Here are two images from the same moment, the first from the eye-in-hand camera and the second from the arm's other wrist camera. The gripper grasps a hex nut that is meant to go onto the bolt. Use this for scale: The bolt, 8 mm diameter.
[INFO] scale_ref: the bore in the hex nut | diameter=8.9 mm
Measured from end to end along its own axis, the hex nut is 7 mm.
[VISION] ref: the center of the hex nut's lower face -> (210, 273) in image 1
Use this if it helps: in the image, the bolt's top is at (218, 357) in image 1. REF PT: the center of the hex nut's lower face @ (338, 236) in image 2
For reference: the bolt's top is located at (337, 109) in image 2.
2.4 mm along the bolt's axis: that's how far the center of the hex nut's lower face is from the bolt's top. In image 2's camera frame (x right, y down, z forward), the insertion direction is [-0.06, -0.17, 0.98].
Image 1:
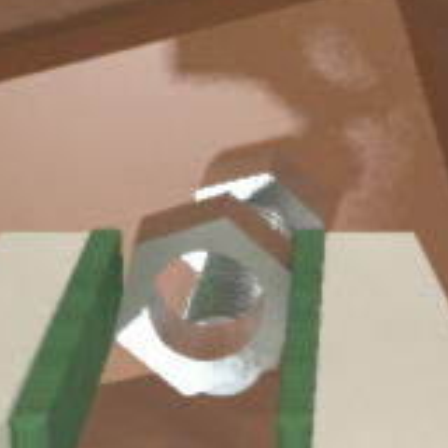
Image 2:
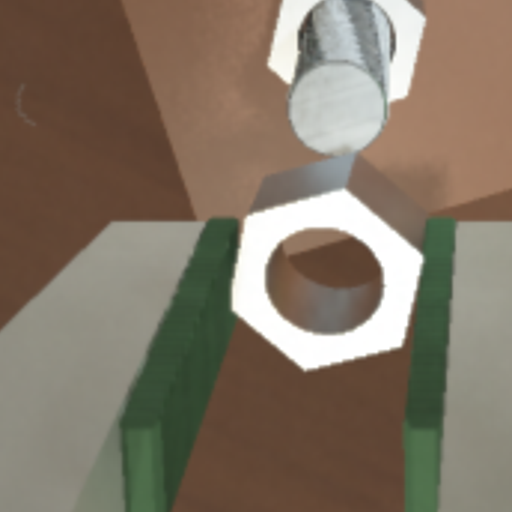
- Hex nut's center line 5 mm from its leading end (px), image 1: (207, 297)
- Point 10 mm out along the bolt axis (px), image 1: (198, 427)
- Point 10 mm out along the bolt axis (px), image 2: (331, 150)
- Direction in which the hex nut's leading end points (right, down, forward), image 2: [0.05, -0.29, 0.96]
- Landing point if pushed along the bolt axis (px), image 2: (339, 225)
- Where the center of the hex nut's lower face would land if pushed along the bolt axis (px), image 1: (215, 259)
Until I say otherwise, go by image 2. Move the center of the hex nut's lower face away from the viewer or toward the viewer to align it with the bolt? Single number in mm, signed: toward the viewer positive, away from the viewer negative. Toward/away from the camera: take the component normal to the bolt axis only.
9.2
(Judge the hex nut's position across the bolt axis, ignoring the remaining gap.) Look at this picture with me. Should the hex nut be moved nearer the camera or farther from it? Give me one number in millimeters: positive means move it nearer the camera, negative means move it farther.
+9.2 mm
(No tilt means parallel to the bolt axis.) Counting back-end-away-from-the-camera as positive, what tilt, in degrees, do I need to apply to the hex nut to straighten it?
-8 degrees
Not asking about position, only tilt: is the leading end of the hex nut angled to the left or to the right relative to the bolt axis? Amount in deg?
Right, 5 deg
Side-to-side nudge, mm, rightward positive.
-1.3 mm
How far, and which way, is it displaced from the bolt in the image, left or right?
1.3 mm right
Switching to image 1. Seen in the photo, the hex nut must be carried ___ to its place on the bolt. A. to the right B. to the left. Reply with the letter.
A
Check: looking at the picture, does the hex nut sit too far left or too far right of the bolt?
Too far left
